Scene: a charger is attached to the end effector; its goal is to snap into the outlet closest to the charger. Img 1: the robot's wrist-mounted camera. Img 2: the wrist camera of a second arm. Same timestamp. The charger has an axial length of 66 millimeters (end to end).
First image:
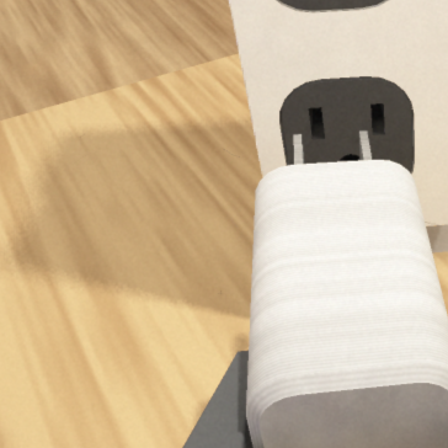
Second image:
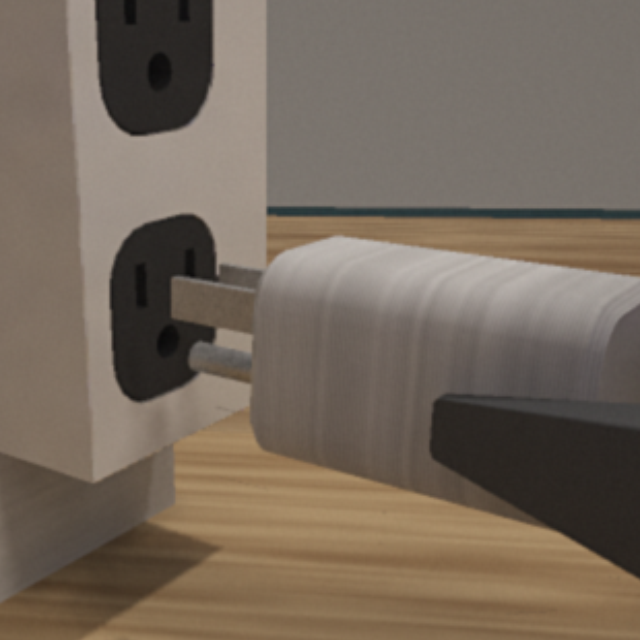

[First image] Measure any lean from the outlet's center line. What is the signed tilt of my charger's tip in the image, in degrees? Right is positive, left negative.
-2.2°
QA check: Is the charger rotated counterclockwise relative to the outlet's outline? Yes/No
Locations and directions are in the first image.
No
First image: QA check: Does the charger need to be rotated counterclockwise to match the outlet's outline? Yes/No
Yes
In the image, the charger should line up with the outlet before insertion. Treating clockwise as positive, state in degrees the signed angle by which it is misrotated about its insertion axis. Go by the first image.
+2.3°
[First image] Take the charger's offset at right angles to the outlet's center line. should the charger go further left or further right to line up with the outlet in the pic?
further right
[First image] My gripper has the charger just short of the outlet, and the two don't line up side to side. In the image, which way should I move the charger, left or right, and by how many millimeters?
Right, 4 mm
